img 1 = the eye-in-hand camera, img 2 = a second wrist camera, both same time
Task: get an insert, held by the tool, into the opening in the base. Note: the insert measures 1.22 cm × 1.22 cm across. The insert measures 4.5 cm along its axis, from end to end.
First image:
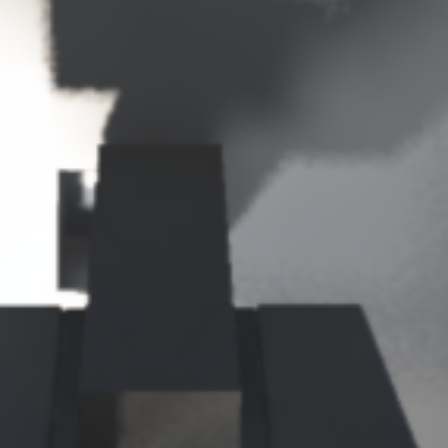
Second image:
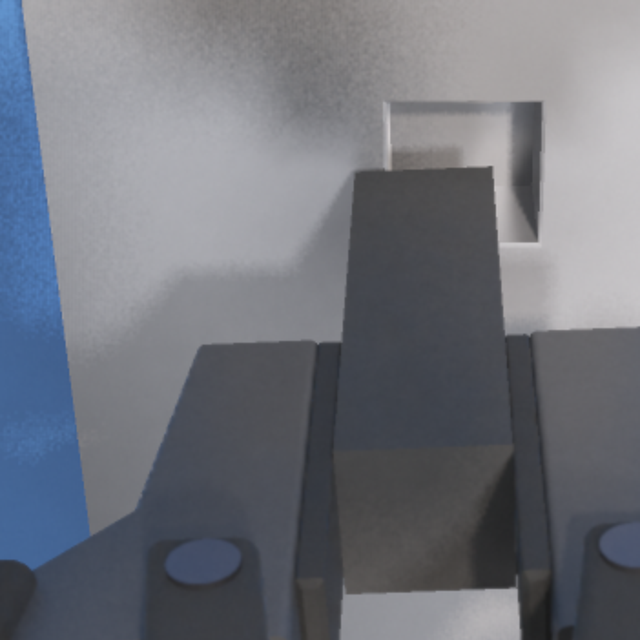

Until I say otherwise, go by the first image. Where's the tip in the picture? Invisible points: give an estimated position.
(159, 200)
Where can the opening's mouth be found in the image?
(125, 234)
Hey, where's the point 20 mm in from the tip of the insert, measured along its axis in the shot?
(159, 298)
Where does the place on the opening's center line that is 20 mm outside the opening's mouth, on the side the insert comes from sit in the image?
(121, 333)
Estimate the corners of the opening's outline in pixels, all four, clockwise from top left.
(58, 170), (195, 176), (188, 295), (57, 290)
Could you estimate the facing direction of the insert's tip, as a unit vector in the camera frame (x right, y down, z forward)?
[0.00, -0.54, 0.84]
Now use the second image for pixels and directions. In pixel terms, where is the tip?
(426, 231)
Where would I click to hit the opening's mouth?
(464, 175)
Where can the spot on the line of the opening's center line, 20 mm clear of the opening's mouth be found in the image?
(468, 280)
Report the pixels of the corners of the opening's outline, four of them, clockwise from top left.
(386, 104), (542, 103), (538, 244), (389, 244)
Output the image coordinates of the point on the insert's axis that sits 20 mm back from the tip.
(426, 341)
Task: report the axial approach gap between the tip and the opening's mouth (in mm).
1.5
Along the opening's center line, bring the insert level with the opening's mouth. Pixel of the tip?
(426, 223)
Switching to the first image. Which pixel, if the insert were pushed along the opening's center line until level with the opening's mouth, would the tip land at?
(159, 193)
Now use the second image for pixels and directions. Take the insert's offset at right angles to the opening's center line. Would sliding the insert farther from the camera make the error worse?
Yes
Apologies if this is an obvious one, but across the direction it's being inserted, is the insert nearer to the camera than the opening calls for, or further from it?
further
